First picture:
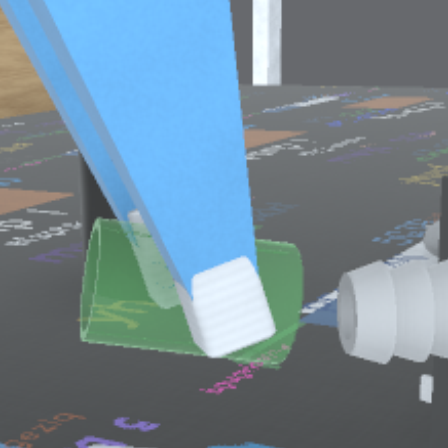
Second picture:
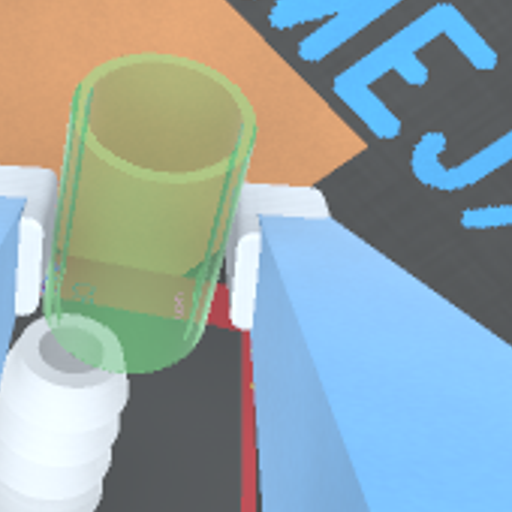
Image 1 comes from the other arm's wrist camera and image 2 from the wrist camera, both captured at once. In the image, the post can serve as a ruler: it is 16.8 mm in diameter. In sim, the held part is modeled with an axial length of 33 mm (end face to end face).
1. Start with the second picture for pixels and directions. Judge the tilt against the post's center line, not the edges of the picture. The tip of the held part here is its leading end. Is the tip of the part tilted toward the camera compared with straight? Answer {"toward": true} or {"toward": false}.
{"toward": false}

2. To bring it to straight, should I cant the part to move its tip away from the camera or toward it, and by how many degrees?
Tip toward the camera, 10°

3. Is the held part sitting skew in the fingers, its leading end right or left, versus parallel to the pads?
left
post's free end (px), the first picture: (346, 313)
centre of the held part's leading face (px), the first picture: (284, 304)
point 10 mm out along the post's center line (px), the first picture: (285, 316)
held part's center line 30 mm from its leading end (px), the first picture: (105, 281)
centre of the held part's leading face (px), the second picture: (125, 306)
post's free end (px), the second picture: (71, 349)
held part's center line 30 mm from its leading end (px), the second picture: (161, 132)
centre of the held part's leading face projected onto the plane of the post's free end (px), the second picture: (111, 360)
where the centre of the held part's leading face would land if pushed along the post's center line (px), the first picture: (338, 301)

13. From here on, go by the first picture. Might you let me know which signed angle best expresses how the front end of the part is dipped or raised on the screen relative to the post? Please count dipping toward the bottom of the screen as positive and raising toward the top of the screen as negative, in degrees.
+9°

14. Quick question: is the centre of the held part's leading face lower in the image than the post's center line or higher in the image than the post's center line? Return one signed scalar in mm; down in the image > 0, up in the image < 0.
-2
